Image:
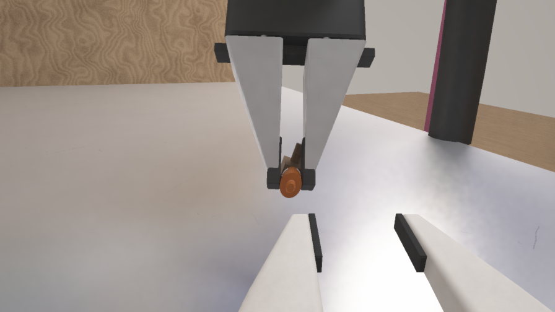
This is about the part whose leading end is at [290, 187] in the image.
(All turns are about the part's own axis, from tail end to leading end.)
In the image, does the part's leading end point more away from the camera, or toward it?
toward
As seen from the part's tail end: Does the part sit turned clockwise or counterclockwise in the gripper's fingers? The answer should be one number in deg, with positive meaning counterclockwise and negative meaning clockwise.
18
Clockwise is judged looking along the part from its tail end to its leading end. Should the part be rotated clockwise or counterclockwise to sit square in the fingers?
clockwise
